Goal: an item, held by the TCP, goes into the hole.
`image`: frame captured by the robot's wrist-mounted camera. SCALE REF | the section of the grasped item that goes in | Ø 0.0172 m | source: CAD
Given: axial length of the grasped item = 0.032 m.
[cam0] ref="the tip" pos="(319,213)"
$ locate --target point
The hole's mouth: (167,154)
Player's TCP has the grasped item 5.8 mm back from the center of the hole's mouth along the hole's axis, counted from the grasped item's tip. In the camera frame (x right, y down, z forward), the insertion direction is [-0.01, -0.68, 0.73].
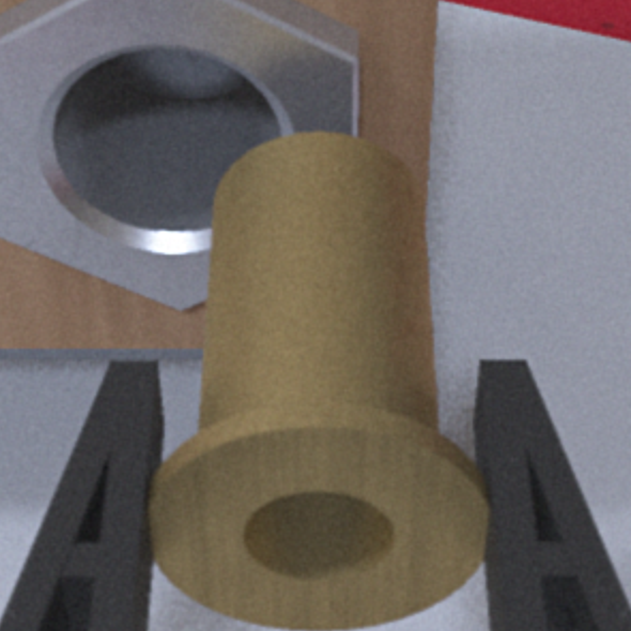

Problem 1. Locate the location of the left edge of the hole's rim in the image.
(50,146)
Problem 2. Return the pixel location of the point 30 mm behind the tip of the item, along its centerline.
(318,514)
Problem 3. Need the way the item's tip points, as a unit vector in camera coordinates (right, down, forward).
[0.00, -0.72, 0.69]
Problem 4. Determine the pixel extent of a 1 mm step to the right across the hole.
12.1
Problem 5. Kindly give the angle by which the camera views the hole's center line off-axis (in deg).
38°
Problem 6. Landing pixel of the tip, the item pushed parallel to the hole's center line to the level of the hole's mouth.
(319,169)
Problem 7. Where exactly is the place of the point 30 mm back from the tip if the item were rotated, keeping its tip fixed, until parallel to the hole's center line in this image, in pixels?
(319,499)
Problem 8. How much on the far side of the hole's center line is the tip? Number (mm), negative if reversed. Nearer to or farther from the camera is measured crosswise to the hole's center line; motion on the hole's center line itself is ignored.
0.7
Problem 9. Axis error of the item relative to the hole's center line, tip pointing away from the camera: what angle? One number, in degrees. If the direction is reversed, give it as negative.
-3
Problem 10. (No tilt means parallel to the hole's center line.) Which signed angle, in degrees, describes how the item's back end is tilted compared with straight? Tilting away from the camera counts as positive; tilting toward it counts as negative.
+3°
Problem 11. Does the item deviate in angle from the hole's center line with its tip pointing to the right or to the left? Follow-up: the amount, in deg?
0°
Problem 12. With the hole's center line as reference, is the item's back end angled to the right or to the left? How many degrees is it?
0°
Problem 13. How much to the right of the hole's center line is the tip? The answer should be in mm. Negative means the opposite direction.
12.7
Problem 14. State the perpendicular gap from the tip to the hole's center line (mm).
12.7 mm
